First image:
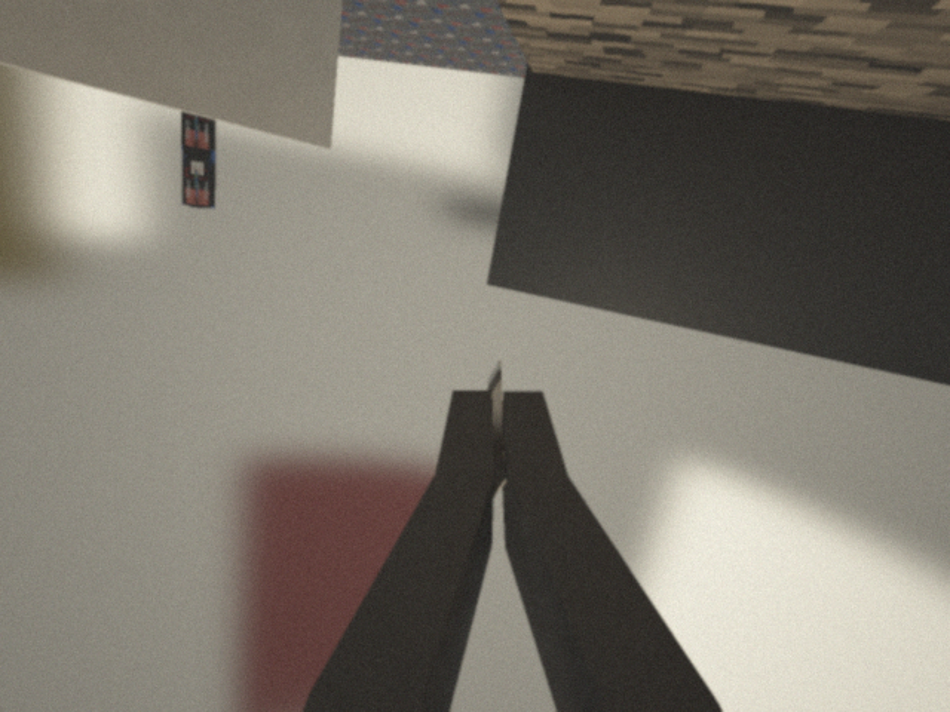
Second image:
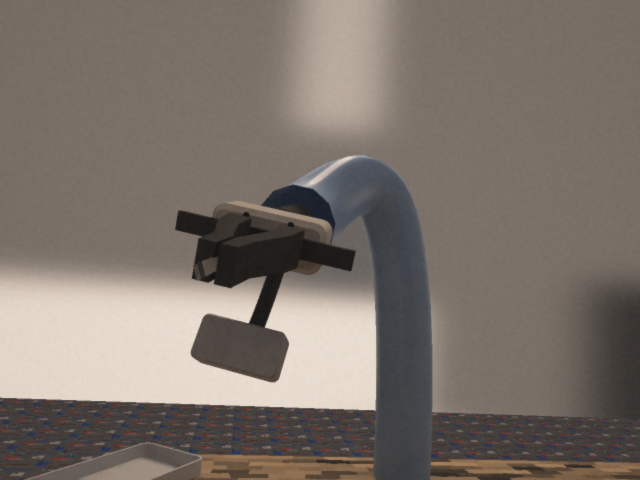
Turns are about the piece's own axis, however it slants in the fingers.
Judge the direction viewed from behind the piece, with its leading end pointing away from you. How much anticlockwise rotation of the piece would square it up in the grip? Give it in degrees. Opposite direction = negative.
25
